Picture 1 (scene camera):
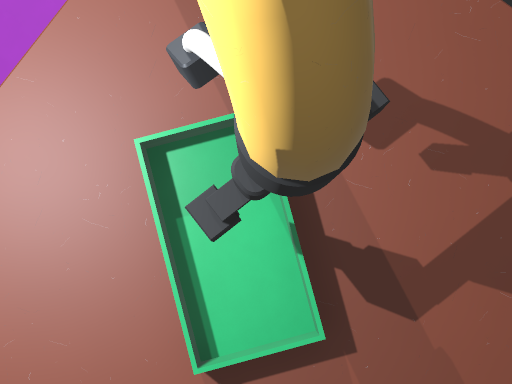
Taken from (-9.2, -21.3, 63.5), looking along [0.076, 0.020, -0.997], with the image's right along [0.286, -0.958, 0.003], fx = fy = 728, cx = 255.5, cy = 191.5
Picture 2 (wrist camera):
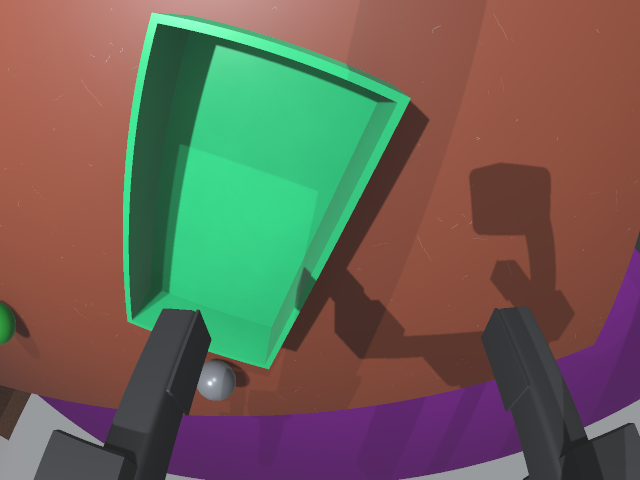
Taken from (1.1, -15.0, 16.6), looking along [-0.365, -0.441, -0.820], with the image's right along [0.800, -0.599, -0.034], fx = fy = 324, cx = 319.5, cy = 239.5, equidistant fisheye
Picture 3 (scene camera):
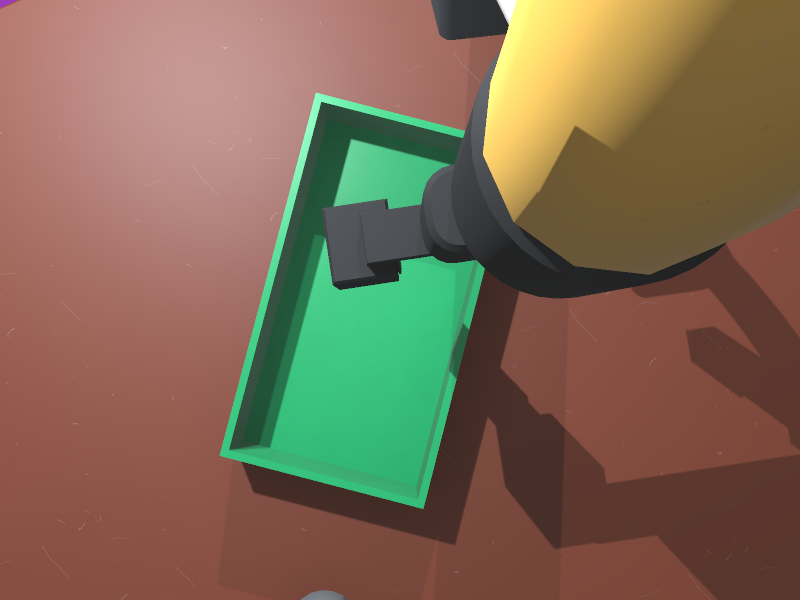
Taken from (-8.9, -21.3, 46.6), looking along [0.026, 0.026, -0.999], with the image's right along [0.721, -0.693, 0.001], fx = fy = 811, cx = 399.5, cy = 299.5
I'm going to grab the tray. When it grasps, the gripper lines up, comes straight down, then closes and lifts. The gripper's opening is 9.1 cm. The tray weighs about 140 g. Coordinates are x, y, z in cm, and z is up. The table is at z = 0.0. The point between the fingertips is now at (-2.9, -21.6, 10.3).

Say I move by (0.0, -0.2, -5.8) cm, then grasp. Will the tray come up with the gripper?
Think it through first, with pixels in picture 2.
Open fingertips: (247, 229) and (445, 228)
Their height above the table: 4.5 cm
Way in: clear.
Between the pads: nothing. They close 0.5 cm short of it.
Answer: No

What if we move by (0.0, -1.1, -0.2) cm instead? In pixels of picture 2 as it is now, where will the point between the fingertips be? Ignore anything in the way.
(366, 341)

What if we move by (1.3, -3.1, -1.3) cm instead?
(422, 331)

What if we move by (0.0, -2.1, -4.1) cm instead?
(372, 280)

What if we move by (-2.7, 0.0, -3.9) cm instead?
(292, 282)

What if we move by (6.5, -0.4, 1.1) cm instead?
(570, 260)

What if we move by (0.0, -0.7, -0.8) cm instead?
(359, 322)

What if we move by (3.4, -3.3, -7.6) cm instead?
(433, 219)
